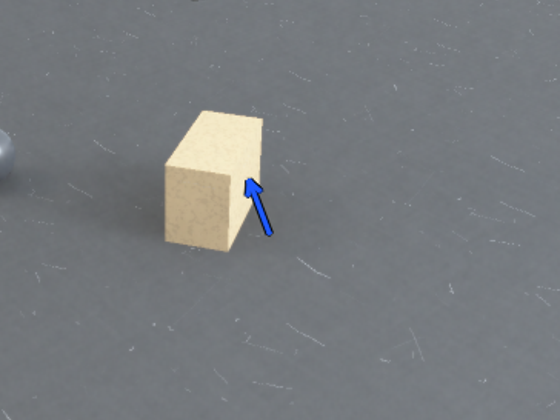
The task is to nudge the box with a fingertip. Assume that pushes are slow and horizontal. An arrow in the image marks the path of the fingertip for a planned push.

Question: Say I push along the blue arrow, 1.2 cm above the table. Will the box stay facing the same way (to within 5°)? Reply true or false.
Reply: false

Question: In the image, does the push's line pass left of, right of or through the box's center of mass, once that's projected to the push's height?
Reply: Right of it

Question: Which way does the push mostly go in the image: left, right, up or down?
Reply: up

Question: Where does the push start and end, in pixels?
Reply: From [269, 233] to [249, 181]
